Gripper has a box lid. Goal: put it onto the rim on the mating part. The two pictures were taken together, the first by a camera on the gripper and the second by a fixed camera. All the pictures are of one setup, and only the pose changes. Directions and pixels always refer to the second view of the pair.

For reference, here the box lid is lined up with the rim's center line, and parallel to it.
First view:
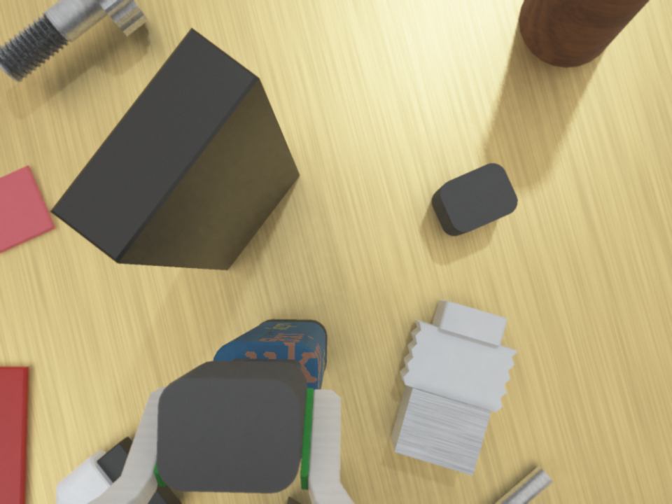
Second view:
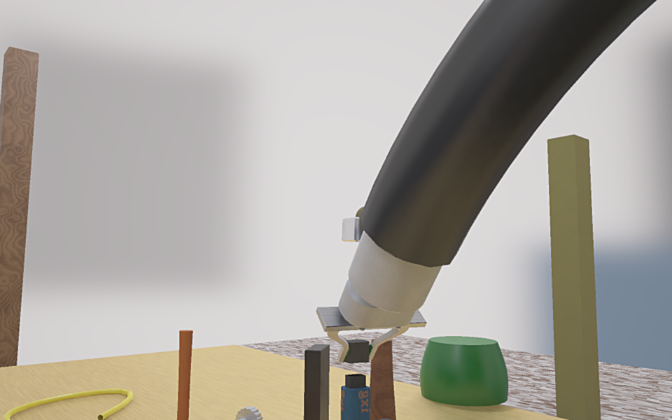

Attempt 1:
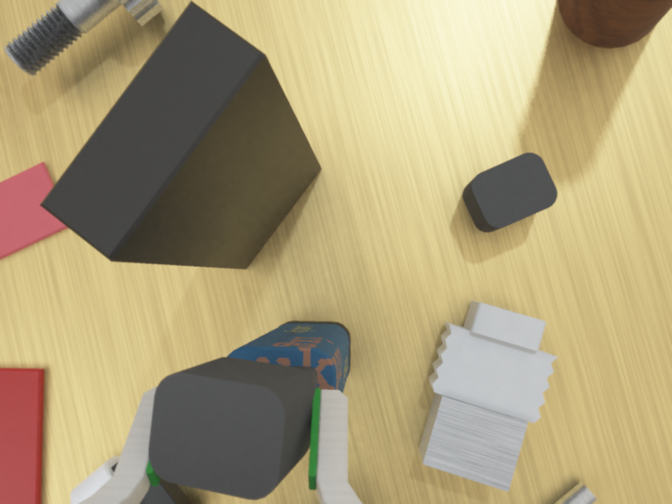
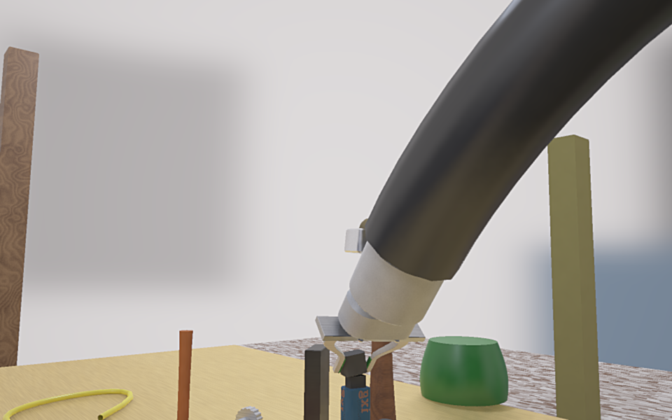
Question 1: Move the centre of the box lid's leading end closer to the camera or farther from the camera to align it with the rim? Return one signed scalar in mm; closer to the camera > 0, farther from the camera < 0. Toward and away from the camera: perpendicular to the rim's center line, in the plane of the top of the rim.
-1.0

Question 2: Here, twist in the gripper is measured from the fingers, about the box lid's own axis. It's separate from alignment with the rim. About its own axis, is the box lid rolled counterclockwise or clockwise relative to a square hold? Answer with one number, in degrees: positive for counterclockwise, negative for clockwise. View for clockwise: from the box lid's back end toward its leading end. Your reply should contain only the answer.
-5

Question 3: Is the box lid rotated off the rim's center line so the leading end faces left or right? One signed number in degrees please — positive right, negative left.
8

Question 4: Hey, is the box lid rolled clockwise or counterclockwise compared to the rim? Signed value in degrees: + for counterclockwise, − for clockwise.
-5
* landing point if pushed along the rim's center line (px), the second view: (353, 375)
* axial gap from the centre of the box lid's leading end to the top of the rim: 1.9 mm

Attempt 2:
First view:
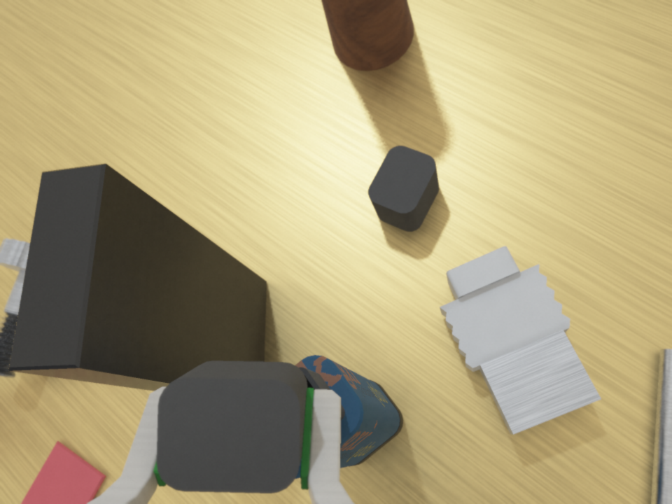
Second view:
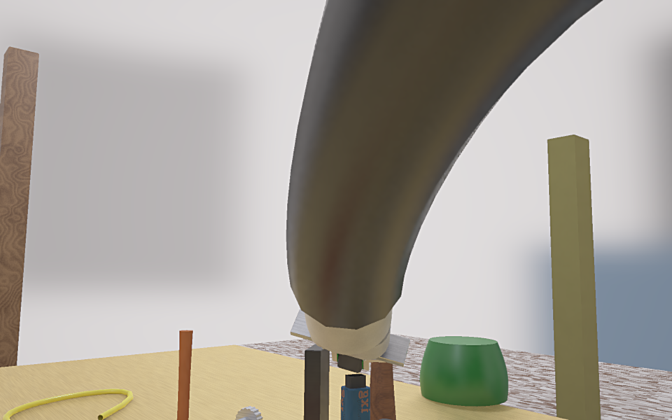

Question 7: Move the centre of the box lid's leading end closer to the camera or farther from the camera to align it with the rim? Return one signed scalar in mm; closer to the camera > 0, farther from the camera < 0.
1.7

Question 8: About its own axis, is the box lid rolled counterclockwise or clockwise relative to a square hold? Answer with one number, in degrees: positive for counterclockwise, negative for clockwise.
0

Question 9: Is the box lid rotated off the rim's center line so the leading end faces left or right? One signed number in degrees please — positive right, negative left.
-10

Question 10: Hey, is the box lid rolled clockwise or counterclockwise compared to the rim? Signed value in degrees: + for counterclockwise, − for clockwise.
-40
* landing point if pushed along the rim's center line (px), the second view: (350, 374)
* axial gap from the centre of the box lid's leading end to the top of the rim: 7.1 mm

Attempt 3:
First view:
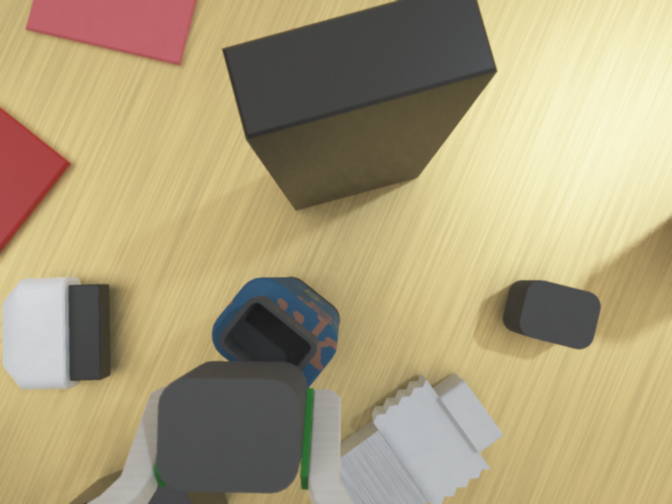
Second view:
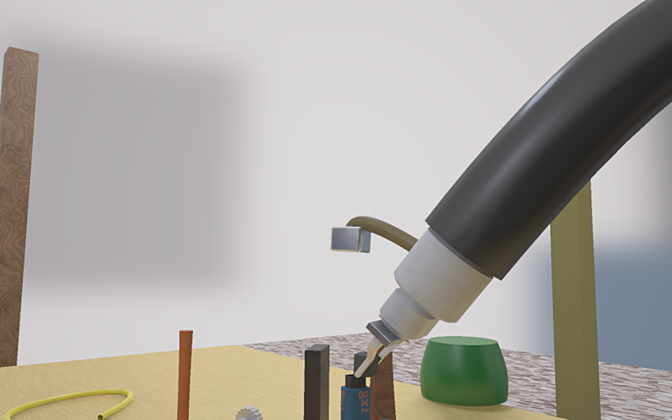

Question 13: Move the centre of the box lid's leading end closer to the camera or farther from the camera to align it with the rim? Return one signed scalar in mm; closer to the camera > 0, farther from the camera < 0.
-7.5

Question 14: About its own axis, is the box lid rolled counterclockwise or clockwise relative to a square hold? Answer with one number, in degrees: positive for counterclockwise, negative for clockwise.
0

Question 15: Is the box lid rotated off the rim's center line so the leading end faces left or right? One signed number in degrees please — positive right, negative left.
0

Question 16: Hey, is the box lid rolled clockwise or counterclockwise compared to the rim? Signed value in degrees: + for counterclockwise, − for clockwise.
38
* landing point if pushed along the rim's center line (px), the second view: (366, 377)
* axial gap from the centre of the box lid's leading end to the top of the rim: 1.9 mm
